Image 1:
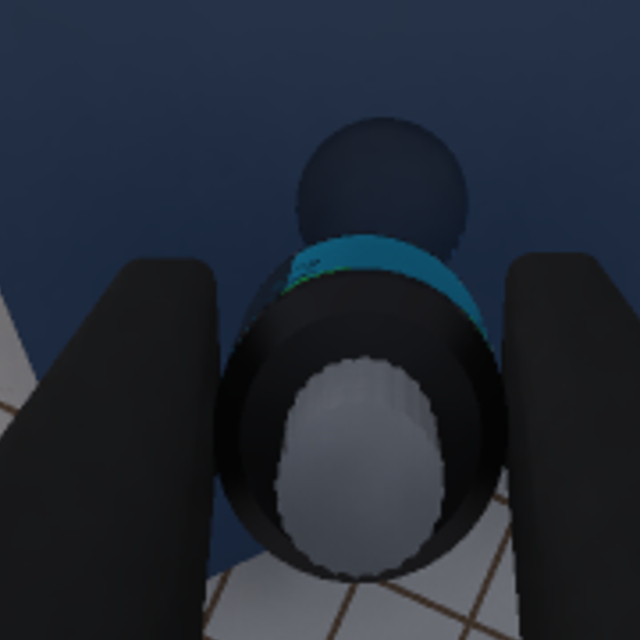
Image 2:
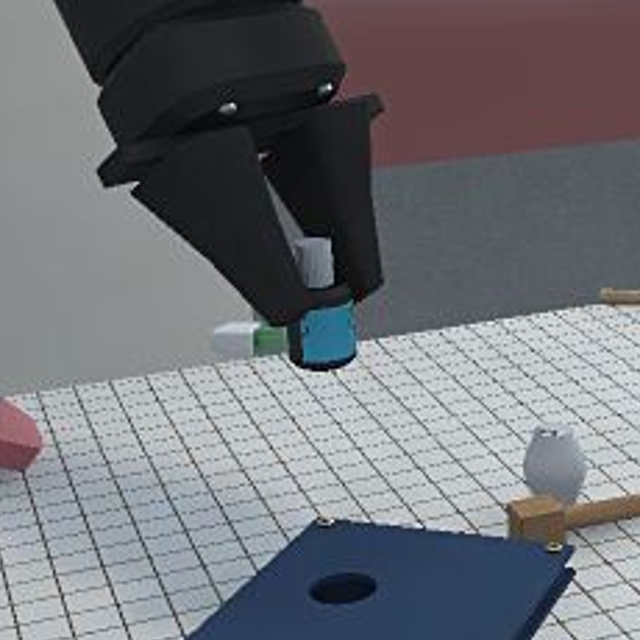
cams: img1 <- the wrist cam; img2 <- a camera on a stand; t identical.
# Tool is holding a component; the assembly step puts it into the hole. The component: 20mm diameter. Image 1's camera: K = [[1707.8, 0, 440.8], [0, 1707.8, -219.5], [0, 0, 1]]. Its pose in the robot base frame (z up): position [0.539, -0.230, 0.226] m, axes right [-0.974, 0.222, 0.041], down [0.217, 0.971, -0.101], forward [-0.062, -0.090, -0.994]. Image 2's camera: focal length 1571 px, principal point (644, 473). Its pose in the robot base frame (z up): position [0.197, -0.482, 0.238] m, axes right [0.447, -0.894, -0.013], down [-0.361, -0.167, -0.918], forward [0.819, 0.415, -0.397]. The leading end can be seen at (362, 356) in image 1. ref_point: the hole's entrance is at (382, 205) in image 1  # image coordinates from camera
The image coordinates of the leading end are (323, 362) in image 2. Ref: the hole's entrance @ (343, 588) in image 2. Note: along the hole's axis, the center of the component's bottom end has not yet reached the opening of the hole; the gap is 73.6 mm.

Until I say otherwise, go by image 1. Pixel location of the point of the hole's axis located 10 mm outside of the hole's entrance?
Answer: (383, 217)
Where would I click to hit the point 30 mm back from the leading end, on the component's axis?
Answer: (360, 459)
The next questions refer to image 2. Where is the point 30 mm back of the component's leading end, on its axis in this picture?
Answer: (314, 263)
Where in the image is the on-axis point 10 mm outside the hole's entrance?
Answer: (340, 559)
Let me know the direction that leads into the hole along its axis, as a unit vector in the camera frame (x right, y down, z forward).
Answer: [0.01, 0.92, 0.40]
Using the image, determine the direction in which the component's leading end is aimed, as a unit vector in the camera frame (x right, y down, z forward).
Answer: [0.00, 0.91, 0.41]
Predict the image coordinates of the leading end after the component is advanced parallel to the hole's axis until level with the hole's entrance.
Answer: (345, 584)
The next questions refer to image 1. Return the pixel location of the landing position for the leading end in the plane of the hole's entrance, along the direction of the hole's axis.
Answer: (365, 216)
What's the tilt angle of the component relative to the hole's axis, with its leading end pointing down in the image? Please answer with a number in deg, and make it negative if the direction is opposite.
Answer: 1
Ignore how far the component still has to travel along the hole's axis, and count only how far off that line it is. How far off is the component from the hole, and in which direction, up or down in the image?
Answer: 1 mm down
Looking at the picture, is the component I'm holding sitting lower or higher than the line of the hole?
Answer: lower
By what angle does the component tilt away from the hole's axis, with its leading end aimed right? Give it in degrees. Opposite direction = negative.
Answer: 0
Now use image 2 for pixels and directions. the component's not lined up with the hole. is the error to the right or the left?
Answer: to the right
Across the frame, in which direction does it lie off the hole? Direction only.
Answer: right
